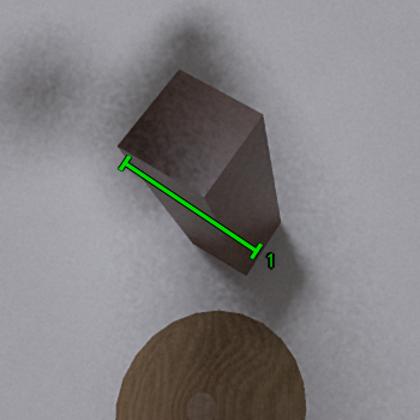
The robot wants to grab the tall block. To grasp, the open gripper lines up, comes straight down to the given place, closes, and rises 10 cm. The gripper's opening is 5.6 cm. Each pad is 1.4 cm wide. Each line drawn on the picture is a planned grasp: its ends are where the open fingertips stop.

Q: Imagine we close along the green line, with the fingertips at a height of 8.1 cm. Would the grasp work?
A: Yes
